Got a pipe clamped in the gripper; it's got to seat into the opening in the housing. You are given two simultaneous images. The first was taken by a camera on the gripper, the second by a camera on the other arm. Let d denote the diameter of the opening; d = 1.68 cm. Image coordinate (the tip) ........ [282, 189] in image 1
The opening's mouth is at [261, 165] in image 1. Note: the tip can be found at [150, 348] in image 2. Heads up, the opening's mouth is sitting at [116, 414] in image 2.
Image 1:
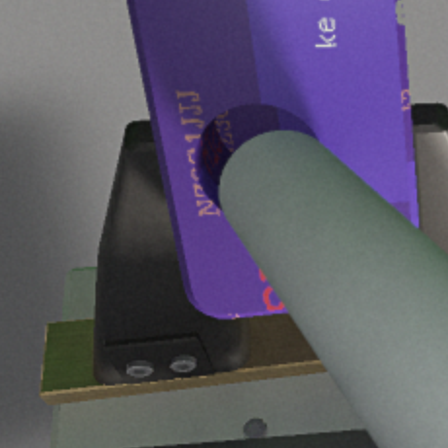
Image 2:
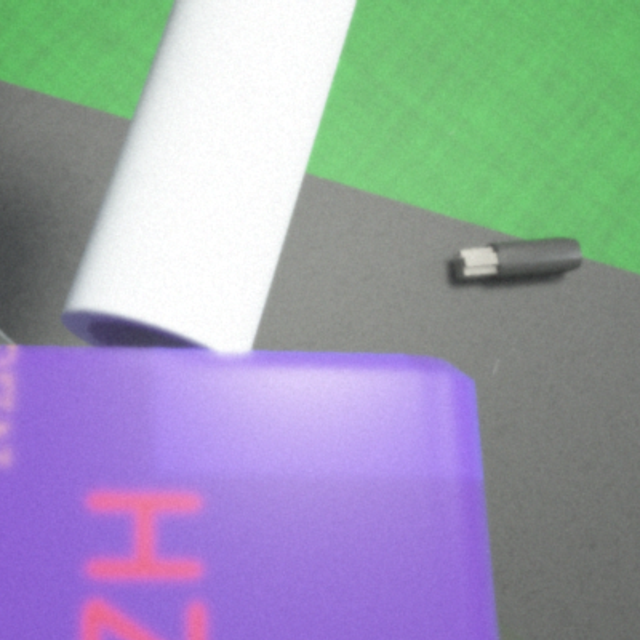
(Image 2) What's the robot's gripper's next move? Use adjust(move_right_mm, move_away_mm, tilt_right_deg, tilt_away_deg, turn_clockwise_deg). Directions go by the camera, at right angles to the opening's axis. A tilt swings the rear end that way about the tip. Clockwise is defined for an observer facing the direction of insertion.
adjust(-2.8, 1.6, -18, 1, 0)

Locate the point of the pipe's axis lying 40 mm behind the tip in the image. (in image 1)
[399, 323]

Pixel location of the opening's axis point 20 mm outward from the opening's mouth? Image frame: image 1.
[250, 218]

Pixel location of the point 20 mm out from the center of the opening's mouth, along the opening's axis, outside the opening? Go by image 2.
[119, 195]

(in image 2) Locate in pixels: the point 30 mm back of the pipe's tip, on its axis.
[251, 45]

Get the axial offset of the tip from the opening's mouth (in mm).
5.3 mm

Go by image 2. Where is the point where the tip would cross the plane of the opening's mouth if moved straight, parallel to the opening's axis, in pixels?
[150, 411]

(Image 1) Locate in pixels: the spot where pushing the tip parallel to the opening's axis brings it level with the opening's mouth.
[284, 176]
